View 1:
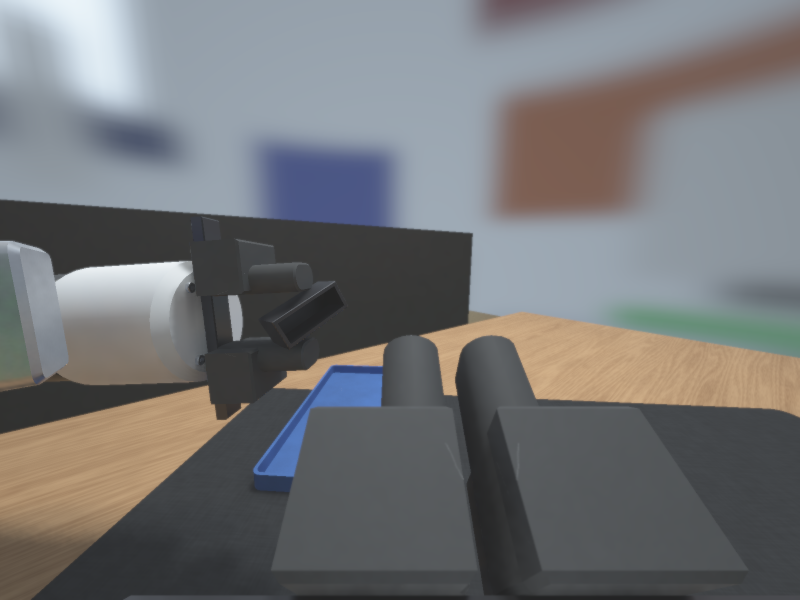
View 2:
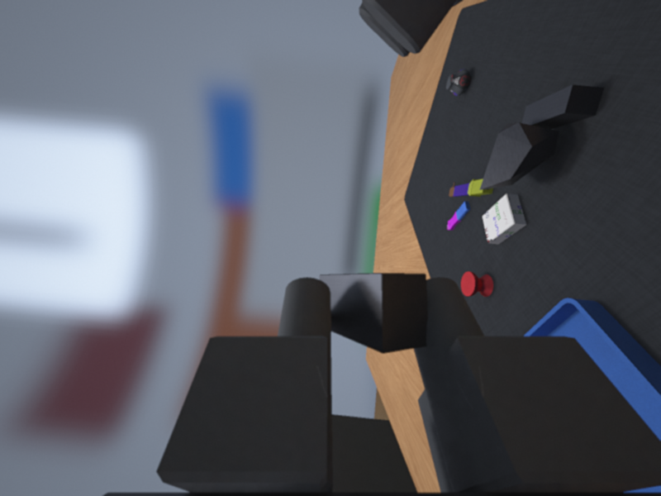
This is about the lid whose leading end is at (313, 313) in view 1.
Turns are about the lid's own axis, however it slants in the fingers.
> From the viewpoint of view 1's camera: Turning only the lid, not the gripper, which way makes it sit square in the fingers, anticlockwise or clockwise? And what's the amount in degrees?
26° clockwise
